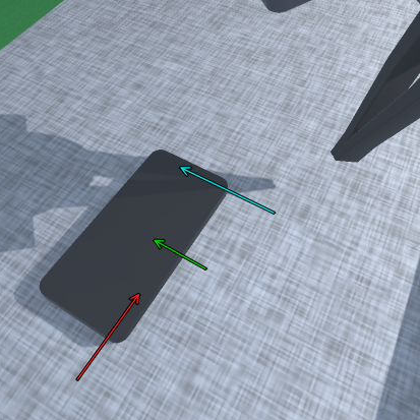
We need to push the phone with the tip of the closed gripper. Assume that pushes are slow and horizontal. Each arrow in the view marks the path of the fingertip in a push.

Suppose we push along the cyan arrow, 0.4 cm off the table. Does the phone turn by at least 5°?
Yes

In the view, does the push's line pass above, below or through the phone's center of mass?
Above it

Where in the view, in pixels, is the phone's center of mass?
(141, 233)

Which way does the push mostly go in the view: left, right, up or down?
left

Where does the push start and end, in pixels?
From (273, 212) to (181, 167)
